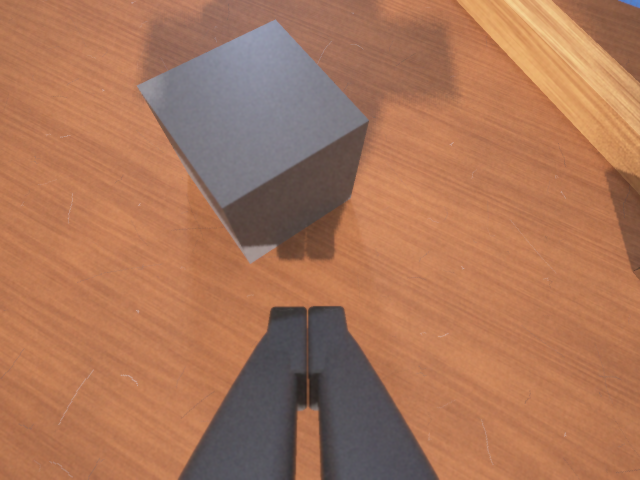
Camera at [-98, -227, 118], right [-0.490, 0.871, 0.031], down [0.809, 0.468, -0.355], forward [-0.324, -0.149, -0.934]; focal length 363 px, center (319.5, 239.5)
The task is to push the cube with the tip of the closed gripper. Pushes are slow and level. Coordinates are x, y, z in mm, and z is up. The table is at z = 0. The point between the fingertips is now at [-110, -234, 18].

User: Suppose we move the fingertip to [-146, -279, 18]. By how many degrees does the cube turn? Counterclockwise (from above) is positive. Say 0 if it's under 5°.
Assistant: -41

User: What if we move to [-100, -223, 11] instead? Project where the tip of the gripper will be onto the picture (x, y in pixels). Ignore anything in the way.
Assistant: [321, 376]

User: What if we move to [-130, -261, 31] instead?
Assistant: [255, 200]
